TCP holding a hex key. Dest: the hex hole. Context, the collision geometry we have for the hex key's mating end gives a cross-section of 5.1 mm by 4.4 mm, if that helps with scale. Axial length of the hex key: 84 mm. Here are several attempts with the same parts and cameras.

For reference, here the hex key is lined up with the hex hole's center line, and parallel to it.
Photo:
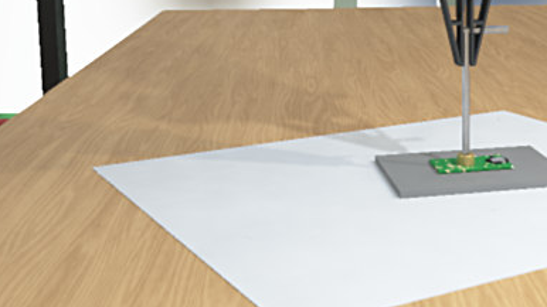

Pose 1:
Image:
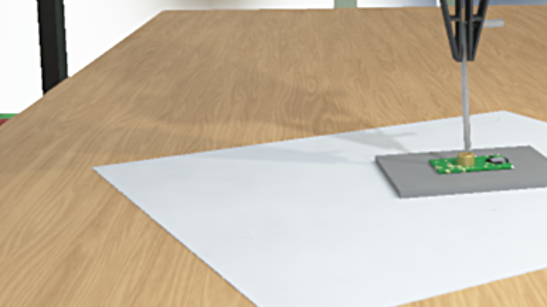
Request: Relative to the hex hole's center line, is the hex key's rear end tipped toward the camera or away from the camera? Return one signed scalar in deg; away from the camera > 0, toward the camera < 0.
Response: 2
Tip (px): [467, 148]
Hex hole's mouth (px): [465, 153]
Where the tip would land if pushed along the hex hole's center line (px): [467, 152]
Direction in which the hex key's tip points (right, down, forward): [0.04, 0.99, 0.10]
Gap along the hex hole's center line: 3 mm

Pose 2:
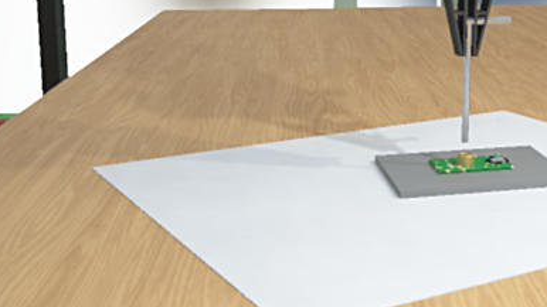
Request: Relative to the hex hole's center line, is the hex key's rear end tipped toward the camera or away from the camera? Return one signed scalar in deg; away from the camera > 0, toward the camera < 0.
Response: -7
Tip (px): [464, 142]
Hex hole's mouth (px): [465, 153]
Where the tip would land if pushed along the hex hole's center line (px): [464, 152]
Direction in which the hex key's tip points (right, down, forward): [-0.04, 0.96, 0.26]
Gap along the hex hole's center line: 7 mm

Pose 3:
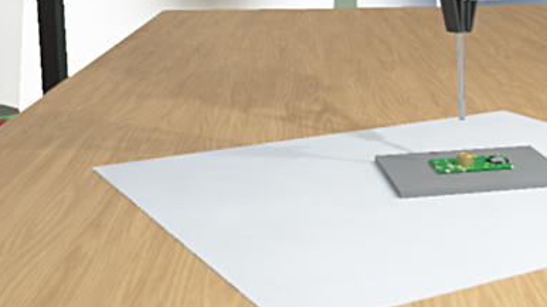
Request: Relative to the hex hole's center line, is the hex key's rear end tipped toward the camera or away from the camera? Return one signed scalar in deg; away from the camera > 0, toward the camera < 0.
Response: -1
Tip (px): [461, 119]
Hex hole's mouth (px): [465, 153]
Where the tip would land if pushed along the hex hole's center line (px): [461, 149]
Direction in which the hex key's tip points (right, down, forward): [0.01, 0.99, 0.15]
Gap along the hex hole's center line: 21 mm

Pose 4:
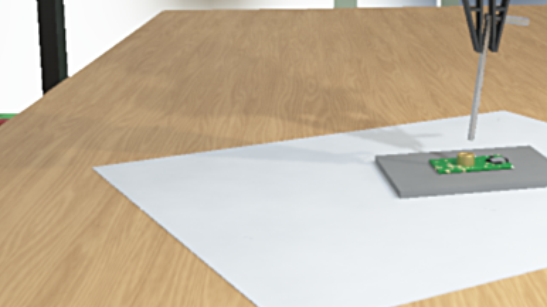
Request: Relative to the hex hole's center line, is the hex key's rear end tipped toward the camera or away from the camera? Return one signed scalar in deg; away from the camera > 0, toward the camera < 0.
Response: 2
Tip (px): [470, 139]
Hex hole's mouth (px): [465, 153]
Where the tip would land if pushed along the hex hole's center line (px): [470, 153]
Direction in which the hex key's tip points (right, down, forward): [-0.15, 0.98, 0.10]
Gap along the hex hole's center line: 9 mm

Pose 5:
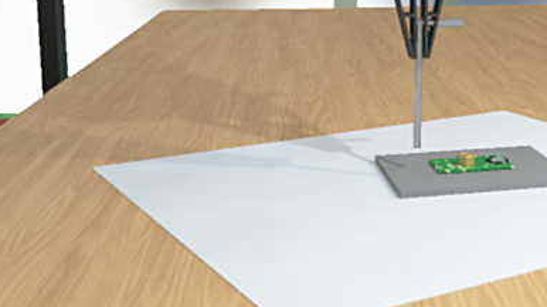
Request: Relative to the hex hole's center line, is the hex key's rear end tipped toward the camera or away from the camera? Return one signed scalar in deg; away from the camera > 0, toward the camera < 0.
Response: 4
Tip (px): [416, 148]
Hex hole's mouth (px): [465, 153]
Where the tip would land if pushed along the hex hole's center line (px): [416, 157]
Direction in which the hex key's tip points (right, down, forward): [-0.03, 1.00, 0.08]
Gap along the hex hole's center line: 6 mm

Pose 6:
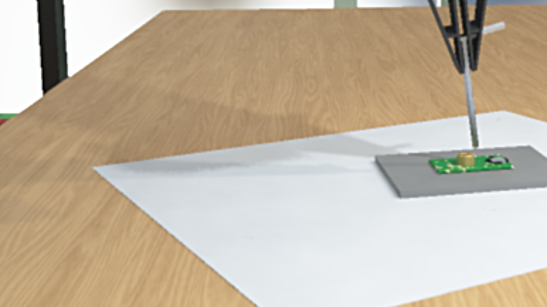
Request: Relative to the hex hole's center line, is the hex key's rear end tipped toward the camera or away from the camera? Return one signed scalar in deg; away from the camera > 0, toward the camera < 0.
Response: -20
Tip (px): [475, 146]
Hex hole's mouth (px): [465, 153]
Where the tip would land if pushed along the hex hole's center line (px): [475, 152]
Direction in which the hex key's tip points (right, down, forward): [0.09, 0.88, 0.47]
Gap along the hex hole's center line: 4 mm

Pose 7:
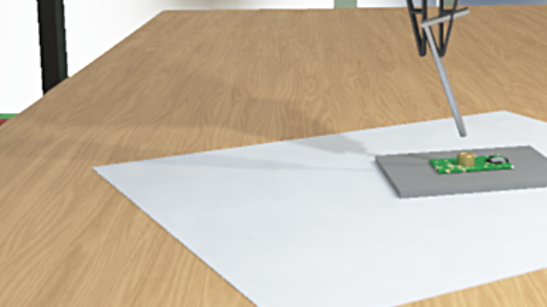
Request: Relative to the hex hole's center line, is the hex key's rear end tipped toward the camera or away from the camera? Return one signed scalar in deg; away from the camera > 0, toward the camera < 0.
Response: -12
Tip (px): [463, 136]
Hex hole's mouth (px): [465, 153]
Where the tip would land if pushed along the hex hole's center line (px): [464, 153]
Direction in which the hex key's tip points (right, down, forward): [0.28, 0.89, 0.35]
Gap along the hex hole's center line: 12 mm
